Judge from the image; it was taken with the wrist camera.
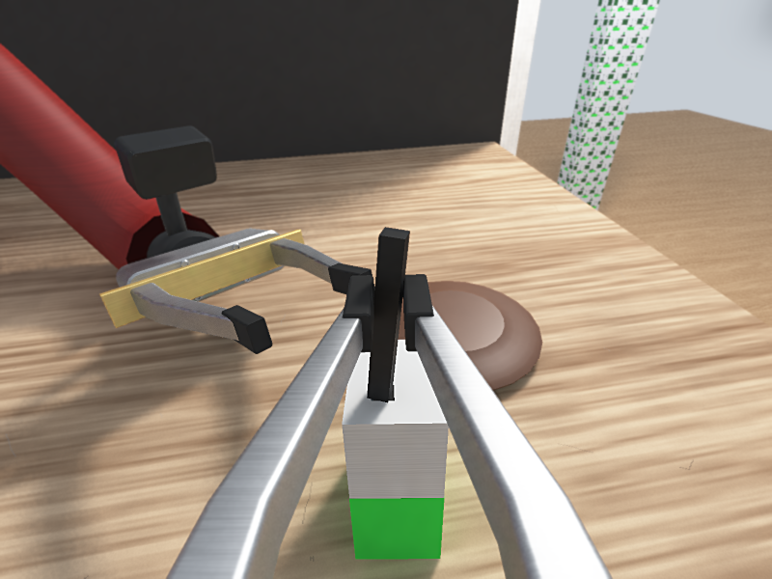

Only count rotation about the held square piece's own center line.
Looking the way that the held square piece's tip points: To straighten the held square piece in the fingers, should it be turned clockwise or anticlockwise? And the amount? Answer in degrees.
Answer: 13 degrees anticlockwise
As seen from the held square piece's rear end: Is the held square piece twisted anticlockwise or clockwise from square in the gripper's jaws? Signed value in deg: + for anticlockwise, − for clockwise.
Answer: -13
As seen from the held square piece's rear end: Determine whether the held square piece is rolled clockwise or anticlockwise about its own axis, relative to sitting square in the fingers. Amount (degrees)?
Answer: 13 degrees clockwise
